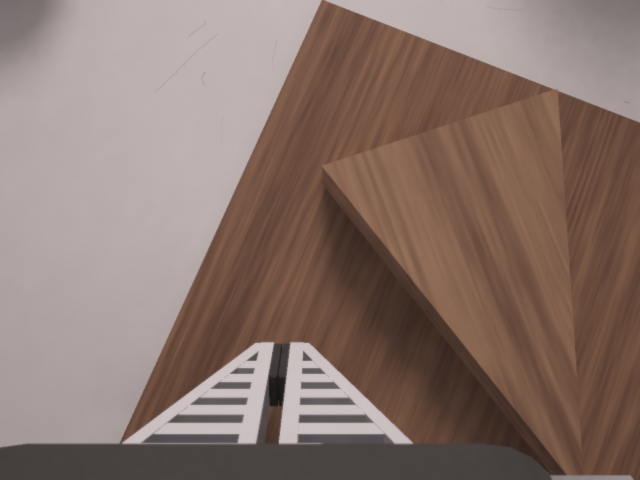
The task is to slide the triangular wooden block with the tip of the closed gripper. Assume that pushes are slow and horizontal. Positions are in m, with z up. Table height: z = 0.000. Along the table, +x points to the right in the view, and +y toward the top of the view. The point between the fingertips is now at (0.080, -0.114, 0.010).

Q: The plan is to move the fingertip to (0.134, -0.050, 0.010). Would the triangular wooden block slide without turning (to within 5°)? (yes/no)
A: no

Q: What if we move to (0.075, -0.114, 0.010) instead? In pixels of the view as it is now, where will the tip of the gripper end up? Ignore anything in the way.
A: (263, 357)
